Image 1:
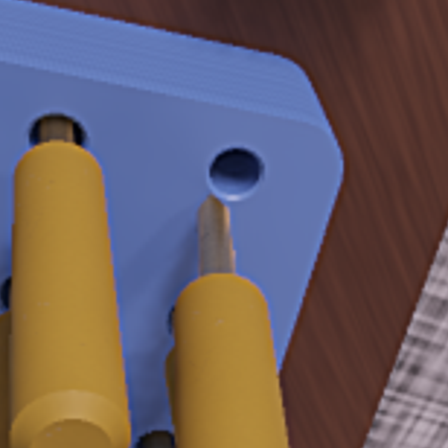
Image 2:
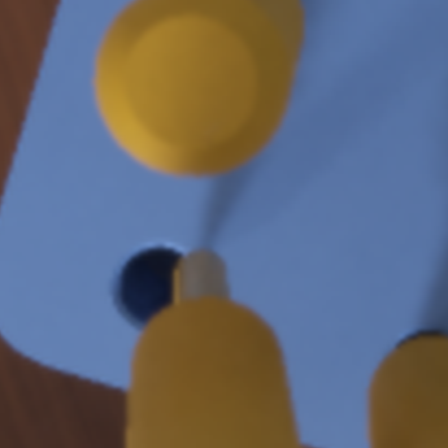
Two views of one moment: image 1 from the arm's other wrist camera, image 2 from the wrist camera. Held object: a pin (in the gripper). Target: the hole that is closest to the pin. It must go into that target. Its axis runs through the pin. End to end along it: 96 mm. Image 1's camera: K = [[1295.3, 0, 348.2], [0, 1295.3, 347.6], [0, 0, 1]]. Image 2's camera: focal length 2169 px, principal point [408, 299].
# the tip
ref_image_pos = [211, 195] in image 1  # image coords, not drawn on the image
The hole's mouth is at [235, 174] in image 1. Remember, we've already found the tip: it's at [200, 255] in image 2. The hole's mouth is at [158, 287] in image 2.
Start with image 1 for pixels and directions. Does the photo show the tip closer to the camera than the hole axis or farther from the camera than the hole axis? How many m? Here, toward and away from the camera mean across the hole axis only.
farther, 0.002 m
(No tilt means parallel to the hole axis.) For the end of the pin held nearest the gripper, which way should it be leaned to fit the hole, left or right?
right
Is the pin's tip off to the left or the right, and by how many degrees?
The right, 3.6°
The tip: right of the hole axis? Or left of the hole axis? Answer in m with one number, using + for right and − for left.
-0.004
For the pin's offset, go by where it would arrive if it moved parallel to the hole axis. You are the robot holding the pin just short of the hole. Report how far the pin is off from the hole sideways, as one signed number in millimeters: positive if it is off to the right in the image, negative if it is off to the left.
-4 mm
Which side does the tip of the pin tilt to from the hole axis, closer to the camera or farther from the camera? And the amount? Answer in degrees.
farther, 5.1°
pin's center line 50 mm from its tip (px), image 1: [225, 366]
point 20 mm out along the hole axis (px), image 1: [254, 239]
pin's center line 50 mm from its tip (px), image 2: [211, 421]
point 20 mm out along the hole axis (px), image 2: [139, 329]
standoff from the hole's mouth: 0.000 m
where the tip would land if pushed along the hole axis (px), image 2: [200, 255]
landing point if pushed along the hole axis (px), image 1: [211, 195]
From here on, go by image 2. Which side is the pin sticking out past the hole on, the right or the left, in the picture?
right
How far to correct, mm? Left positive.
4 mm
